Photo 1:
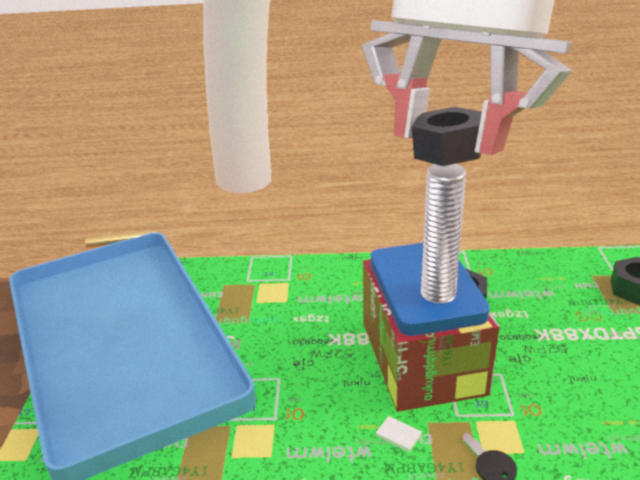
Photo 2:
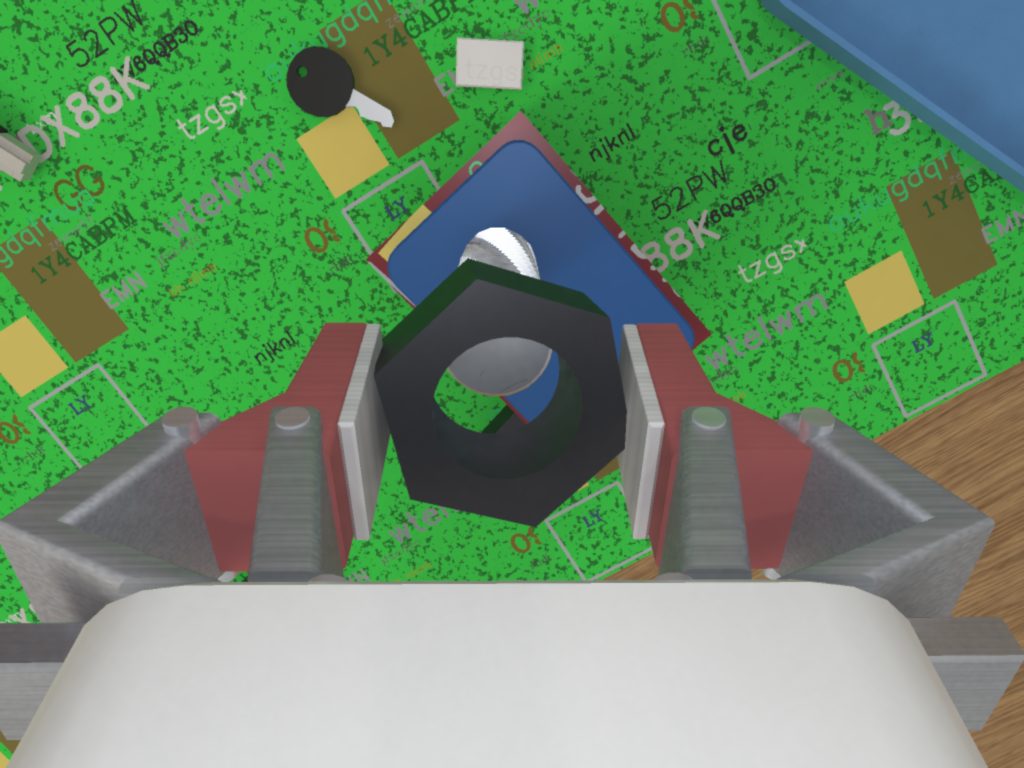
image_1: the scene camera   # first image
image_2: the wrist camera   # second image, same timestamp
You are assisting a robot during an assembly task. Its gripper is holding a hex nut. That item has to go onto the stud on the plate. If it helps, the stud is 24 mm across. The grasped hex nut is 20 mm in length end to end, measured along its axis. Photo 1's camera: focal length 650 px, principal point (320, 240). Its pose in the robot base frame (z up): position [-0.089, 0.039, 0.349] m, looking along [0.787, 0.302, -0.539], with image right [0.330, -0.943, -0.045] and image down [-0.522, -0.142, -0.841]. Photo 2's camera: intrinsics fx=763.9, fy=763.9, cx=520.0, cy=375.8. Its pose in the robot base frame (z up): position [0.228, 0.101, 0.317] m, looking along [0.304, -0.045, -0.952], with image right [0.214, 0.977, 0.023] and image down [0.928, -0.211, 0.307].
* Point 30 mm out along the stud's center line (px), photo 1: (449, 124)
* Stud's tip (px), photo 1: (446, 170)
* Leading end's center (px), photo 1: (449, 151)
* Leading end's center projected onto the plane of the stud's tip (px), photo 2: (495, 355)
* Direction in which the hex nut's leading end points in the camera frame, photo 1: [0.14, 0.86, 0.48]
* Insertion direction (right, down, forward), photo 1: [0.05, 0.84, 0.54]
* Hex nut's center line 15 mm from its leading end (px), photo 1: (448, 127)
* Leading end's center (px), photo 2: (494, 372)
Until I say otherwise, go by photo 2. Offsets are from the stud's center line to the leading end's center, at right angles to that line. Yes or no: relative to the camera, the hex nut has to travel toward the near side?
Yes
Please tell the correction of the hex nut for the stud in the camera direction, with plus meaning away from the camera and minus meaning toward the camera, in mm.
-2.7 mm
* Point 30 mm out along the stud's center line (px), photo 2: (494, 391)
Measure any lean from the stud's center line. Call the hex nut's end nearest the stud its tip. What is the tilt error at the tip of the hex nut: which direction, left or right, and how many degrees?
Left, 7°
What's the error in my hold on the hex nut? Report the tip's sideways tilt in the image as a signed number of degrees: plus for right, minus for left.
-7°
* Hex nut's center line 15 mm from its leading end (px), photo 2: (504, 399)
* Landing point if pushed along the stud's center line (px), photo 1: (448, 168)
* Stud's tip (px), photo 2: (495, 342)
